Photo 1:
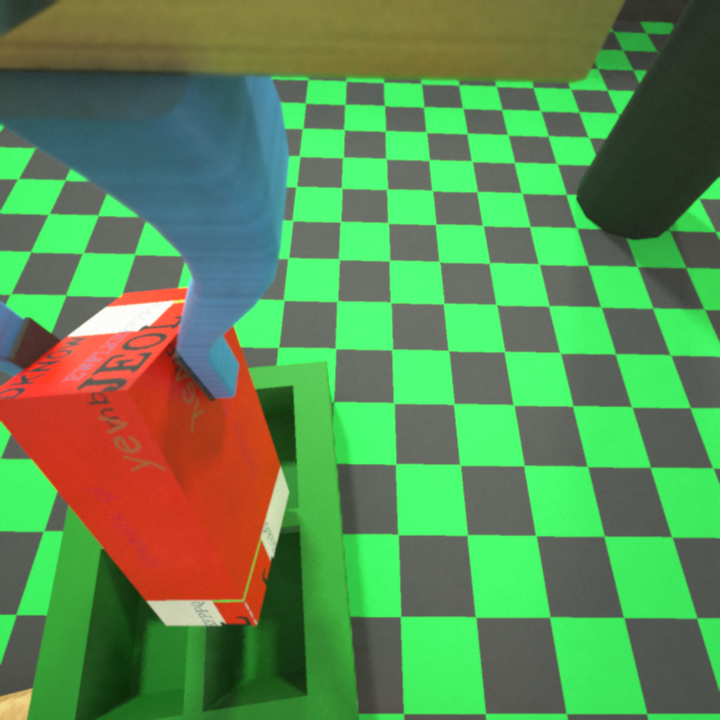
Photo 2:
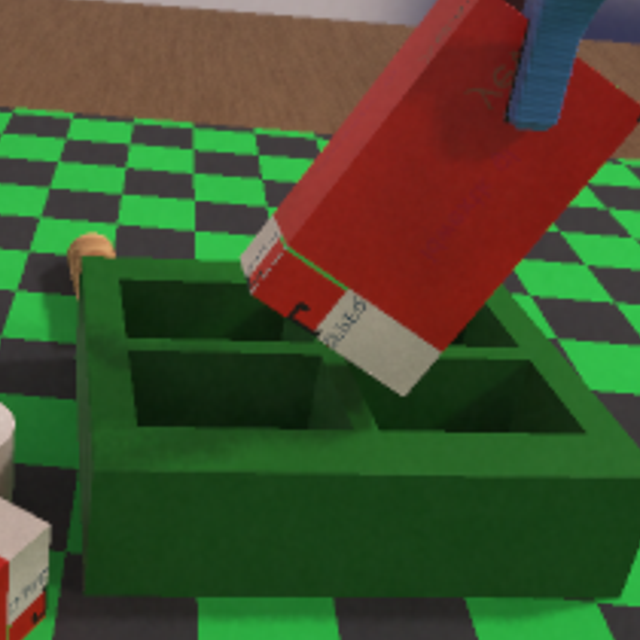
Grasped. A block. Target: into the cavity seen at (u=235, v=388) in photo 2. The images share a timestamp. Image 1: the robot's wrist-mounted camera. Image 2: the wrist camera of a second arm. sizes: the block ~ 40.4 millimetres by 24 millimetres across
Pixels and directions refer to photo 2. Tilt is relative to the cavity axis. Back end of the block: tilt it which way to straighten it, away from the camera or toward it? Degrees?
Toward the camera, 15°

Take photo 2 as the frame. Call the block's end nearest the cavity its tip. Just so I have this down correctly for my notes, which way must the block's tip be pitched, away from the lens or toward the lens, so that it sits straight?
Away

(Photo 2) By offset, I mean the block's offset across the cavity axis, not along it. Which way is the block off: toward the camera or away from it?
Away from the camera, 7 mm.

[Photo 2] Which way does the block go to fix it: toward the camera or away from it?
Toward the camera, 7 mm.

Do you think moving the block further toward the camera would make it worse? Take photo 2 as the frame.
No

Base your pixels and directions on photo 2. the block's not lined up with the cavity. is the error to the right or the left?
to the right

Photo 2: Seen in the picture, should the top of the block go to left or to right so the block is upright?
left
